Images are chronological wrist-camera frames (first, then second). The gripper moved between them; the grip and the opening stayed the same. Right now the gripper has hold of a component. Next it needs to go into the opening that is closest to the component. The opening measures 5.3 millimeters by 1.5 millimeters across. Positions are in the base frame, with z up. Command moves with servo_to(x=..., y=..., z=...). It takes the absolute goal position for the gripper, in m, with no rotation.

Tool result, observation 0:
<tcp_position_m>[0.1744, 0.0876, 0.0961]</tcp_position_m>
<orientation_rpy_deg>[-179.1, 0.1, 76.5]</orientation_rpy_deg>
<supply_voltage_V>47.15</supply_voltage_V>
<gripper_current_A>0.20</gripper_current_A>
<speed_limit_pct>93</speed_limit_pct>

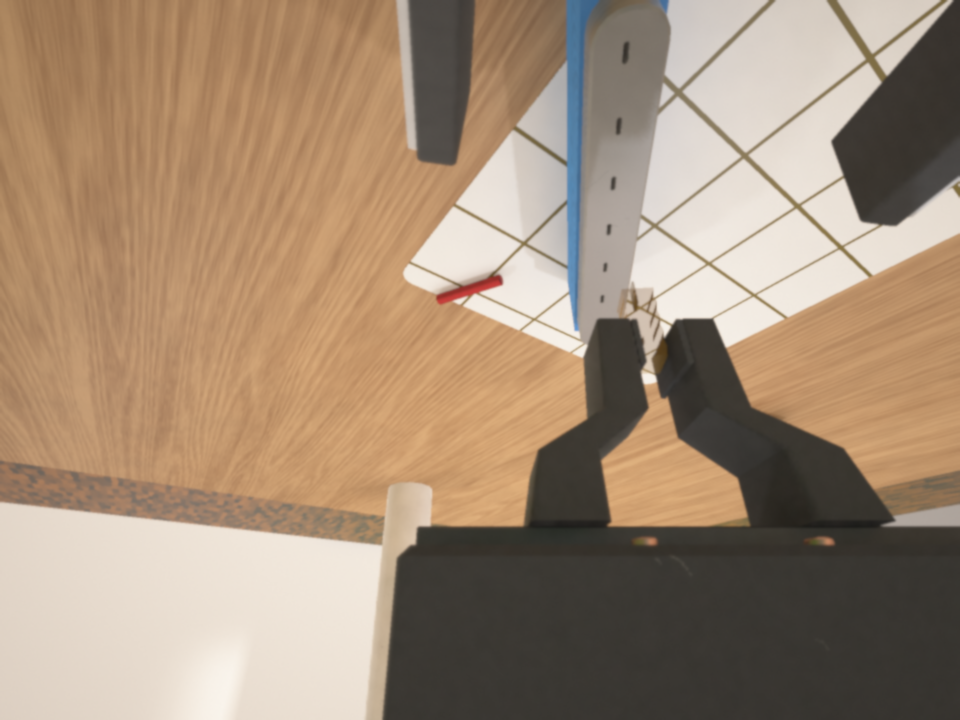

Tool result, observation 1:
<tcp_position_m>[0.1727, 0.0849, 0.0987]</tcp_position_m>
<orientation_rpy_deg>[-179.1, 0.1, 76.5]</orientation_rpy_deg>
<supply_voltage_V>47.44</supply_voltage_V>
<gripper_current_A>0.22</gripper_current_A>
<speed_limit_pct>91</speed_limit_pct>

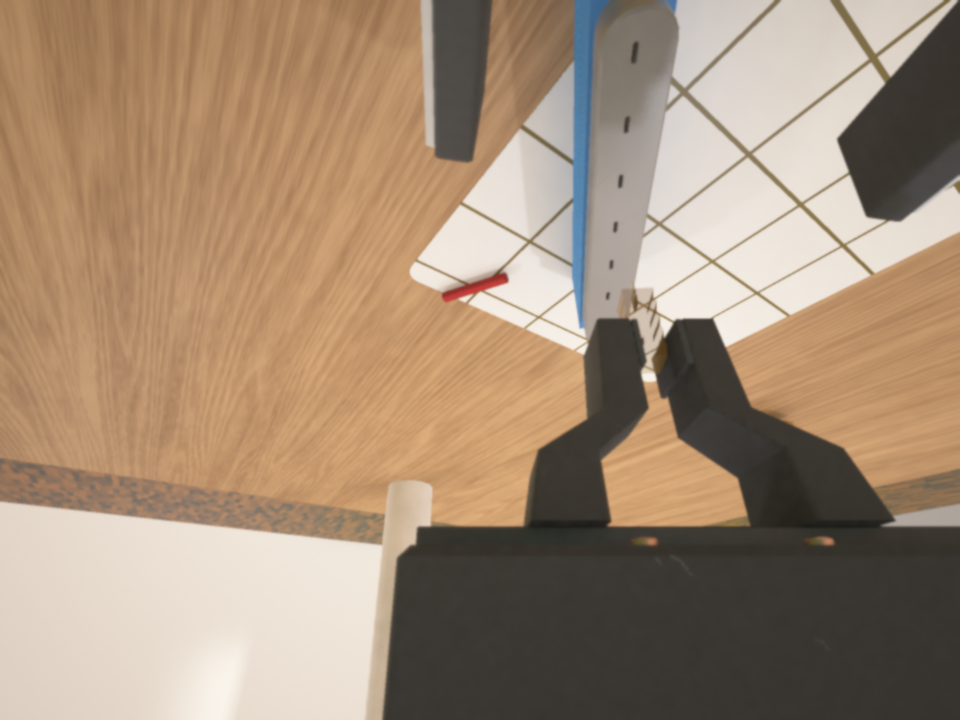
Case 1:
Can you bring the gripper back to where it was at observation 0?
servo_to(x=0.1744, y=0.0876, z=0.0961)
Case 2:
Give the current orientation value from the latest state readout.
[-179.1, 0.1, 76.5]
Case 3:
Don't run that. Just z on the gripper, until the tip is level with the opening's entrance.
servo_to(x=0.1727, y=0.0849, z=0.0688)
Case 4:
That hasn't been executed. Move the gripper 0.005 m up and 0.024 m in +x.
servo_to(x=0.1967, y=0.0849, z=0.1037)
